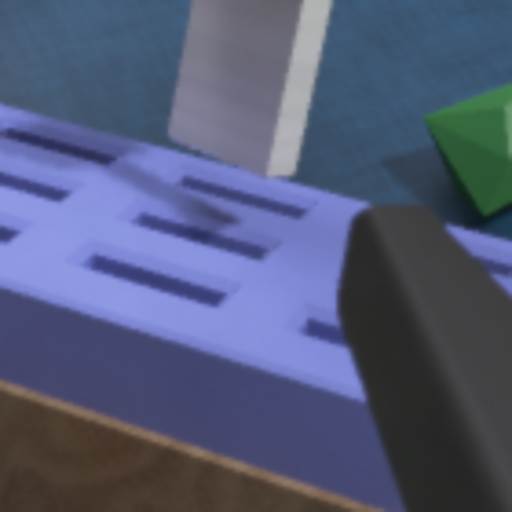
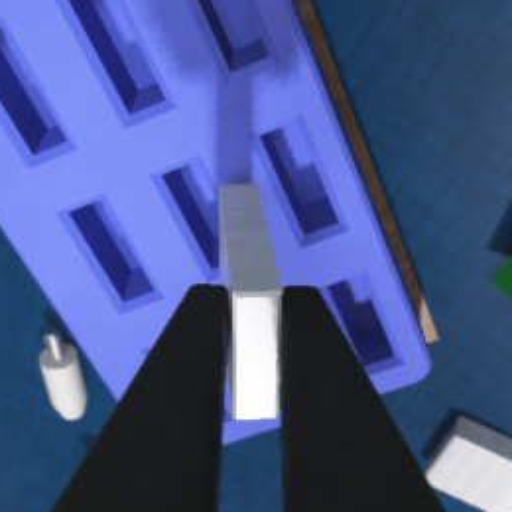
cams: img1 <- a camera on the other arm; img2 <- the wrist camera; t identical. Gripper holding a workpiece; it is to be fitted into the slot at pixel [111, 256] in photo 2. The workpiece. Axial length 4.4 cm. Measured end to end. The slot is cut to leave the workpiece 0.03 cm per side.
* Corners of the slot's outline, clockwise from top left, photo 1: [76, 260], [95, 244], [230, 284], [213, 302]
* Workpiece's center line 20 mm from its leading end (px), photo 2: [245, 287]
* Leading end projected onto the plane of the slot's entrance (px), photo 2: [239, 212]
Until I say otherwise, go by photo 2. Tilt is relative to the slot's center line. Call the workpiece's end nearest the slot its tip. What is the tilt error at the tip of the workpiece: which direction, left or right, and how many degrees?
Left, 5°
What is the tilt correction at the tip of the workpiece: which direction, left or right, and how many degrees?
Right, 5°
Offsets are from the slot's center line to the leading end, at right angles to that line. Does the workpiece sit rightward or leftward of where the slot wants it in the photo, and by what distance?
Rightward, 25 mm
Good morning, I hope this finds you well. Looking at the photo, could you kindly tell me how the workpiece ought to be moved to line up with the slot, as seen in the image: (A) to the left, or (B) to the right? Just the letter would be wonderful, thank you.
A
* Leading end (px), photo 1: [228, 158]
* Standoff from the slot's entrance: 12 mm
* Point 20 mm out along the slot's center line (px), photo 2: [97, 306]
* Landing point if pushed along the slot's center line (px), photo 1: [218, 216]
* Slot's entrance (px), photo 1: [152, 272]
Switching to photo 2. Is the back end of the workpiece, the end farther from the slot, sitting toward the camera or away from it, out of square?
Toward the camera
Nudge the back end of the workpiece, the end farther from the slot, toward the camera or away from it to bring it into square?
Away from it
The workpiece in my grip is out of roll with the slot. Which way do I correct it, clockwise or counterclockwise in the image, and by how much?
Counterclockwise, by 24°.
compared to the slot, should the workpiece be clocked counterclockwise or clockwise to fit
counterclockwise
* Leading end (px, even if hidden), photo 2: [237, 239]
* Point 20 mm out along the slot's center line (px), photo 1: [169, 164]
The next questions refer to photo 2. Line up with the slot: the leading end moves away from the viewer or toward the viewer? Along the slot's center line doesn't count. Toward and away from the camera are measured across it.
Away
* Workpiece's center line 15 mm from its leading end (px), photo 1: [244, 78]
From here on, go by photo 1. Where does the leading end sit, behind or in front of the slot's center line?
Behind
